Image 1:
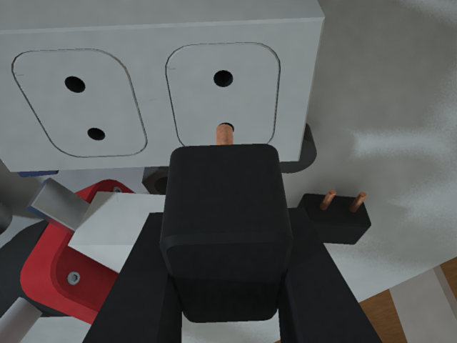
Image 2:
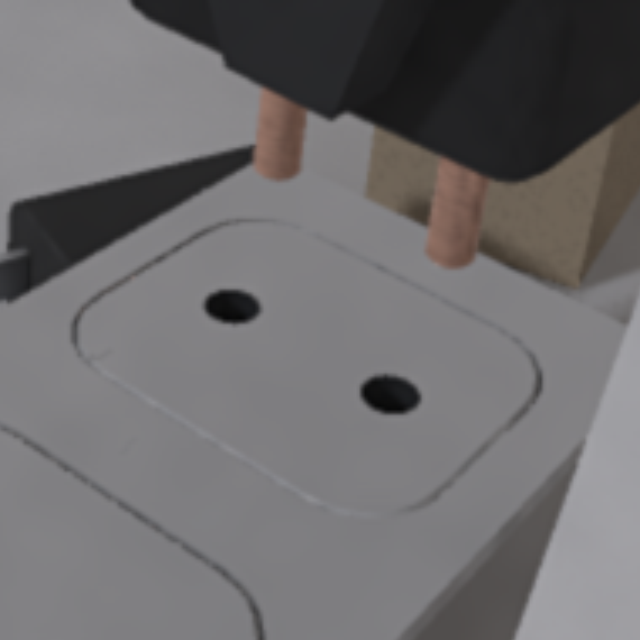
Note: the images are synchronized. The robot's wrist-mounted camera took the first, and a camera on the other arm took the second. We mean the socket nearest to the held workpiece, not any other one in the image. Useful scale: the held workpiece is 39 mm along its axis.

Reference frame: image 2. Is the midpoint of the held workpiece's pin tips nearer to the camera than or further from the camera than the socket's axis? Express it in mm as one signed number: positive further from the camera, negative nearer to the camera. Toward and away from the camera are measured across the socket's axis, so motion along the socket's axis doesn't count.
-2
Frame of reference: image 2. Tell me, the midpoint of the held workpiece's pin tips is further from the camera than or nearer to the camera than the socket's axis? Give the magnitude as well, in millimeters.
2 mm nearer
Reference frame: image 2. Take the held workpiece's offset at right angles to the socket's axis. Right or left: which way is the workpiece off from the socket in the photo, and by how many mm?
Right, 3 mm
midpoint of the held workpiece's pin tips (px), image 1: [225, 154]
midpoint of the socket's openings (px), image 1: [224, 105]
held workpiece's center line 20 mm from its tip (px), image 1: [226, 214]
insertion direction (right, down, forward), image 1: [-0.03, -0.75, 0.67]
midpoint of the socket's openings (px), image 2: [309, 349]
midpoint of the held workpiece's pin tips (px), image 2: [360, 213]
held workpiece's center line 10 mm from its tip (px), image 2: [373, 115]
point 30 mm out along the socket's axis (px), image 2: [343, 73]
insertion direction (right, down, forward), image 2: [-0.12, 0.87, 0.48]
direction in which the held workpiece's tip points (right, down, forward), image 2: [-0.12, 0.87, 0.48]
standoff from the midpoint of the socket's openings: 17 mm
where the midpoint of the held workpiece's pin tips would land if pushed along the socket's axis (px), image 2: [338, 367]
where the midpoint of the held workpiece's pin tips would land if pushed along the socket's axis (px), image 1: [224, 115]
